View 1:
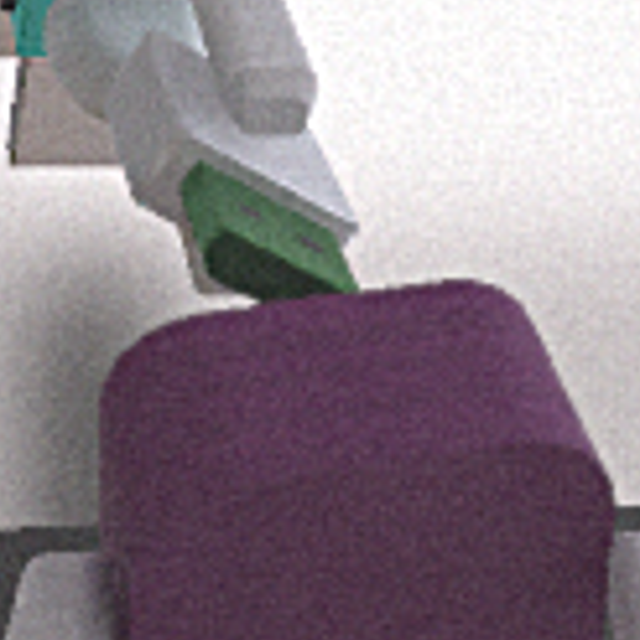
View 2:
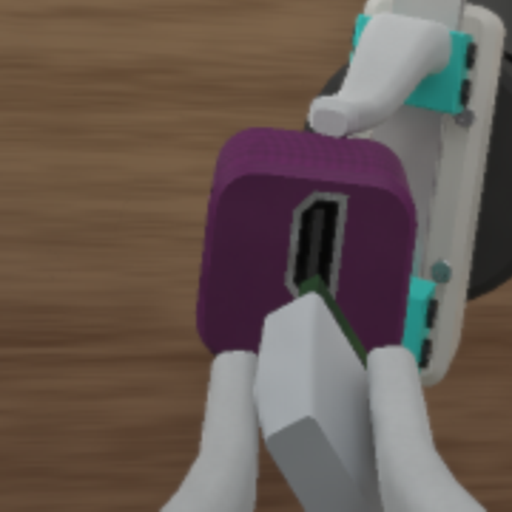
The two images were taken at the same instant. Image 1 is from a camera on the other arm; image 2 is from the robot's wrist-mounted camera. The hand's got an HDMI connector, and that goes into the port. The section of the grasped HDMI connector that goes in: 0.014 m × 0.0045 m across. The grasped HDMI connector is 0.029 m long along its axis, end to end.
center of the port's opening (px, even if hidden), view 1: (366, 441)
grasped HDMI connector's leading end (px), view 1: (277, 283)
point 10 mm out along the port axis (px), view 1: (332, 341)
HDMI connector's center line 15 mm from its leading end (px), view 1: (232, 174)
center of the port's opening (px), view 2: (315, 249)
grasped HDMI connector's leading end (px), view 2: (331, 327)
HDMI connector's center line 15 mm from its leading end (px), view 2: (328, 399)
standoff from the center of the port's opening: 14.5 mm
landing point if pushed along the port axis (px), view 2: (327, 273)
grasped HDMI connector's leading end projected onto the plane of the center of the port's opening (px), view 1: (322, 423)
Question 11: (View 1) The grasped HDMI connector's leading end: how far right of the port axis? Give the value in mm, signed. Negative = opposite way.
-2.5
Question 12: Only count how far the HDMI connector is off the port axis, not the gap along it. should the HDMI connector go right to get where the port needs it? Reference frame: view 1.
yes
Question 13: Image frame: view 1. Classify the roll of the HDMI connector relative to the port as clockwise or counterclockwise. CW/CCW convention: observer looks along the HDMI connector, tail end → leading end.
counterclockwise
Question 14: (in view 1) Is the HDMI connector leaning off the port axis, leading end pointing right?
yes
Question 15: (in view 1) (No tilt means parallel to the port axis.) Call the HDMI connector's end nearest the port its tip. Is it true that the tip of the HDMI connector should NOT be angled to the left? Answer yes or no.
no
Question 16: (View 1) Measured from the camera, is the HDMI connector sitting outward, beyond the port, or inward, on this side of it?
Inward
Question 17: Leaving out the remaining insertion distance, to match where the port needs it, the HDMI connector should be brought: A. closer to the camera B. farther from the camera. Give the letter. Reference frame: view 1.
B
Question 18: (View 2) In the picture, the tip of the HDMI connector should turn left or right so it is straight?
left
